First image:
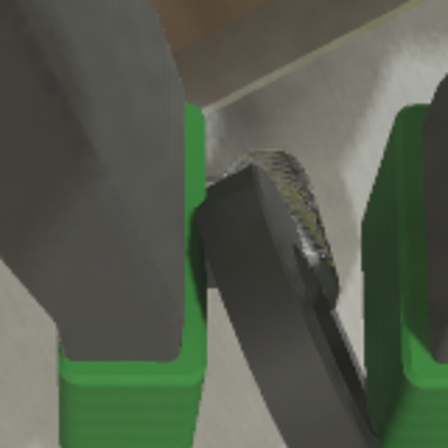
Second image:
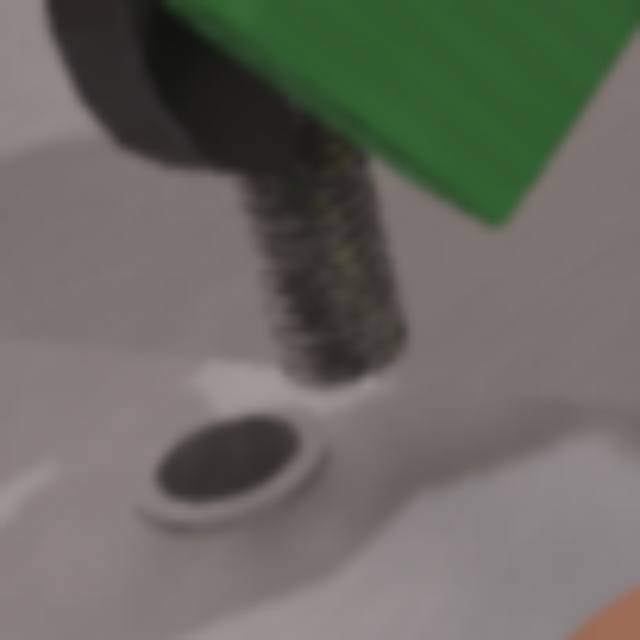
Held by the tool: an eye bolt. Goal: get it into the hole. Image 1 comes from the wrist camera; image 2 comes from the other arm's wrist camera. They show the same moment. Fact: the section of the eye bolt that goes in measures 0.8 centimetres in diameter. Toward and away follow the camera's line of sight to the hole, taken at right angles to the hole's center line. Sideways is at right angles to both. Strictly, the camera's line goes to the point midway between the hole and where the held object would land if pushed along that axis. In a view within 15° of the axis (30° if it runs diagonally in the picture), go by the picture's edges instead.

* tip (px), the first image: [263, 189]
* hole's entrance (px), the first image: [214, 243]
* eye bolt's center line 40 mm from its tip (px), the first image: [325, 434]
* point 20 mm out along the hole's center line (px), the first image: [226, 351]
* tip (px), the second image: [346, 356]
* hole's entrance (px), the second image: [228, 457]
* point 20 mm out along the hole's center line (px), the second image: [147, 169]
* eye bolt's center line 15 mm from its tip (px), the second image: [296, 140]
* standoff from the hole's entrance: 5 mm
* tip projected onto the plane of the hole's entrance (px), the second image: [362, 422]
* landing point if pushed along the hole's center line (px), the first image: [259, 166]
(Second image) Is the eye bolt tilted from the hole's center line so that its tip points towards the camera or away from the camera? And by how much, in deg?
away, 2°
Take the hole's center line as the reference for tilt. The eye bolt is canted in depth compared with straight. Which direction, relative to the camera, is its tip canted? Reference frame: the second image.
Away from the camera
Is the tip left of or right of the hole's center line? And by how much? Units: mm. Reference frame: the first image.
right, 5 mm
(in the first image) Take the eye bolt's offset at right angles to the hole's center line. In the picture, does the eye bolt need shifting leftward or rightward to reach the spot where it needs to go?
It needs shifting leftward.
